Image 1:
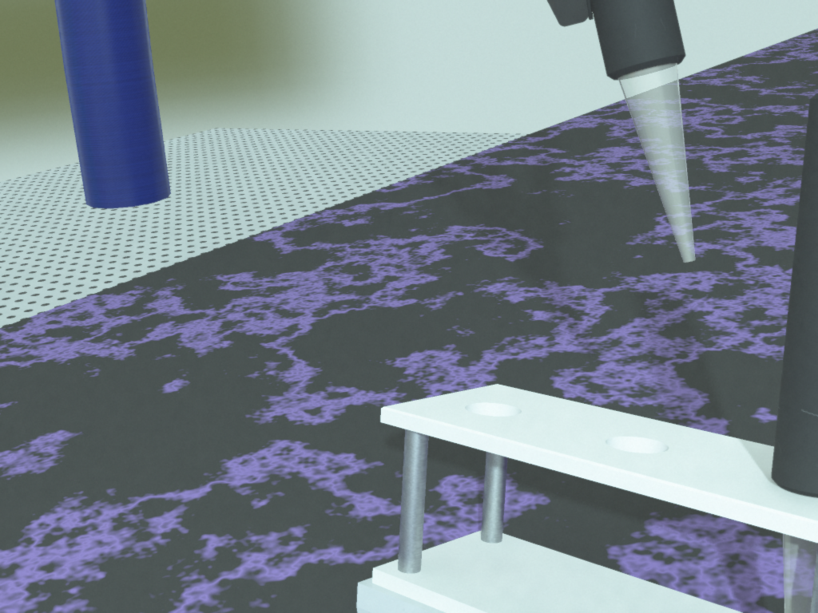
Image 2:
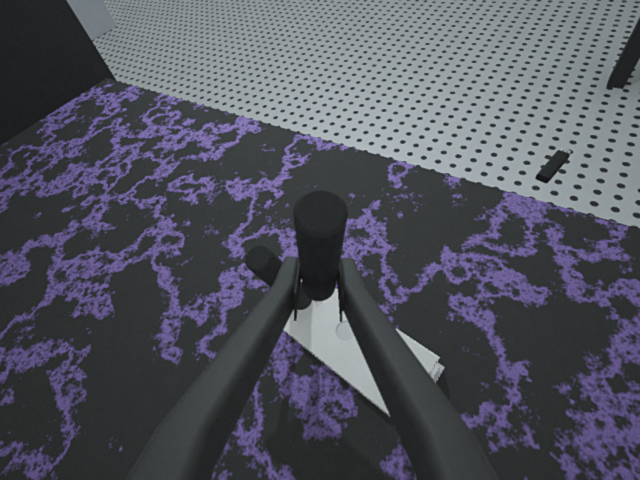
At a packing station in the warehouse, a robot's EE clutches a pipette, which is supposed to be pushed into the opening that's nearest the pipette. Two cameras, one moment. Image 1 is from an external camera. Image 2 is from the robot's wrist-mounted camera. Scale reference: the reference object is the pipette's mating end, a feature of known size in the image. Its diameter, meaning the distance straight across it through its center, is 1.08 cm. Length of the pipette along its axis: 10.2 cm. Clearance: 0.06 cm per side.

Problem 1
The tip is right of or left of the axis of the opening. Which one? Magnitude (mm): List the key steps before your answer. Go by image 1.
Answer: Tip at [689, 261], opening at [637, 444]
Gap along the axis ≈ 36.4 mm
Pushed straight in, it lands at [672, 453]
Its miss has a component of 35.9 px right
Scale that way ≈ 5.39 px/mm
Offset = 35.9 / 5.39 = 6.7 mm
=> 6.7 mm right
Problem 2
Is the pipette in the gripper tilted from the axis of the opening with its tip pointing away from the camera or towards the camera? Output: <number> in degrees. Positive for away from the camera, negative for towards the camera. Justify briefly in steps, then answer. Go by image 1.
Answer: If it were straight, the pipette would be seen about 85° from end-on
It's seen about 86° from end-on
Its tail end leans 86 - 85 = 1° away from the camera, so its tip points towards the camera
=> -1
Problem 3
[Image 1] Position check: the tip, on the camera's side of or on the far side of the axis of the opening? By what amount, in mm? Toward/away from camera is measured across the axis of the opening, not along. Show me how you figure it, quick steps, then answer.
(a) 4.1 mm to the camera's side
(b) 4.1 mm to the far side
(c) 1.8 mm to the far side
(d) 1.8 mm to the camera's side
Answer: Image 1: tip at [689, 261], opening at [637, 444]
Image 2: tip at [318, 305], opening at [345, 330]
Let g be the gap along the axis, d the offset away from image 1's camera, and s the offset to the right in image 1
s ≈ 6.7 mm
In image 1 it looks 34.2 mm out along the axis: 0.97 g + 0.25 d = 34.2
In image 2 it looks -1.1 mm across the axis (right is positive): -0.77 d - 0.63 s = -1.1
Solving: g = 36.3 mm, d = -4.1 mm
=> a
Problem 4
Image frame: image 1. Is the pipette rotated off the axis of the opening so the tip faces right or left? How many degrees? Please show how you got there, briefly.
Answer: Tip at [689, 261]
30 mm back along its center line: [653, 100]
If it were straight, that would be at [704, 95]
The difference has a component of 50.0 px left
At about 5.67 px/mm, that's 50.0 / 5.67 = 8.8 mm
Its tail end leans asin(8.8 / 30) = 17° that way, so its tip points right
=> 17 degrees right
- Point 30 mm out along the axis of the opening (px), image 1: [650, 290]
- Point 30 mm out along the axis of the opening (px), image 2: [332, 317]
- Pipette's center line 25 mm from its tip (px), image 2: [318, 292]
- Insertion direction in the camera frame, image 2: [0.28, 0.46, 0.84]
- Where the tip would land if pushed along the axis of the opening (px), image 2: [335, 322]
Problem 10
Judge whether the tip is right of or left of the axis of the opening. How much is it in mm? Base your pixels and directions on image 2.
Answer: 5.9 mm left
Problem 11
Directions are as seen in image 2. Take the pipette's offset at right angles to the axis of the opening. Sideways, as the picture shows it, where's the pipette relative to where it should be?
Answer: Too far left
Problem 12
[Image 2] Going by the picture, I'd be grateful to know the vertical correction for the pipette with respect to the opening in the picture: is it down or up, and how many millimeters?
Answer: Down, 5.1 mm
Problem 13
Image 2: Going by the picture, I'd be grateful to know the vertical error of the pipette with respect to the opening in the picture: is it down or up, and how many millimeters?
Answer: Up, 5.1 mm
